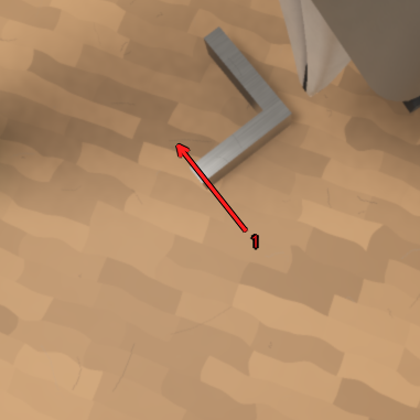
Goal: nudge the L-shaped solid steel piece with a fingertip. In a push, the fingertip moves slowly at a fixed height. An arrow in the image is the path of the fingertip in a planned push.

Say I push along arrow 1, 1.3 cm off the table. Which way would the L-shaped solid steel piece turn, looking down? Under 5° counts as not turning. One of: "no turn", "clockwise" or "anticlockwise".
clockwise
